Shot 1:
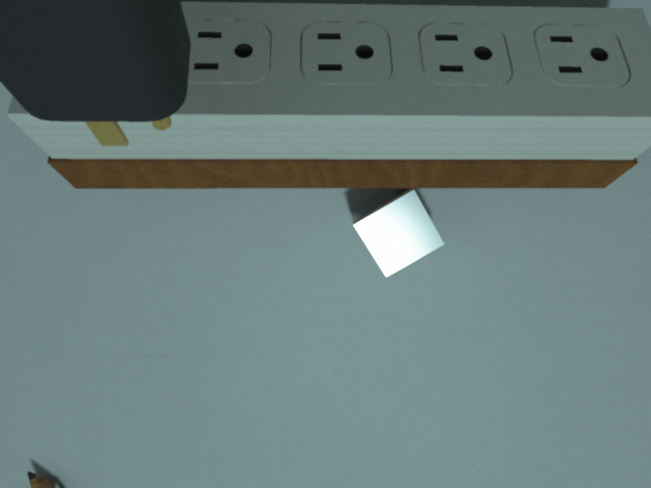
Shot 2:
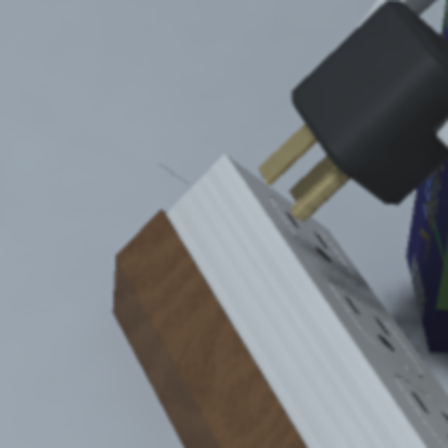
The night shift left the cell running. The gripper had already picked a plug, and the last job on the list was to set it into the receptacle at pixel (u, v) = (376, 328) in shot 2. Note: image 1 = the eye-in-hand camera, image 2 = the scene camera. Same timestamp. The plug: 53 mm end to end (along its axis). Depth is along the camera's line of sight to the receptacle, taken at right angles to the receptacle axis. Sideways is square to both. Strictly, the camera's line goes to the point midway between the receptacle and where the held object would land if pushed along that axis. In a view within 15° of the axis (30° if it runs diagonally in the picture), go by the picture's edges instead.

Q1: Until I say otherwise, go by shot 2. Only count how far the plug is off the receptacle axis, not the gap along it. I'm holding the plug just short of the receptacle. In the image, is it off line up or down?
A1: up
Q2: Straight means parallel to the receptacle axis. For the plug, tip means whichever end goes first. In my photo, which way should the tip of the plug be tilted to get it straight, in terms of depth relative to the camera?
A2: Toward the camera
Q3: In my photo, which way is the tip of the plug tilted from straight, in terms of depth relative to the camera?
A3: Away from the camera
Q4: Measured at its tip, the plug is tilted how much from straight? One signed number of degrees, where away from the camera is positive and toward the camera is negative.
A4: +2°
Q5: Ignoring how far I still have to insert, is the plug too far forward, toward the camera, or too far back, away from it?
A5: It's too far forward.
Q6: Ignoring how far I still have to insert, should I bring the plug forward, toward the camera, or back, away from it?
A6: I should bring it back.
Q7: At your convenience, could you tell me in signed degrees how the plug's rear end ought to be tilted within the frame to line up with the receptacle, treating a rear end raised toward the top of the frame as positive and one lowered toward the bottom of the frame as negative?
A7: +2°
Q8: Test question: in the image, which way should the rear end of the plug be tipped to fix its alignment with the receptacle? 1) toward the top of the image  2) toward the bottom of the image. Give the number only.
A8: 1
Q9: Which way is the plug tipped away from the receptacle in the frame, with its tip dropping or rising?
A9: rising
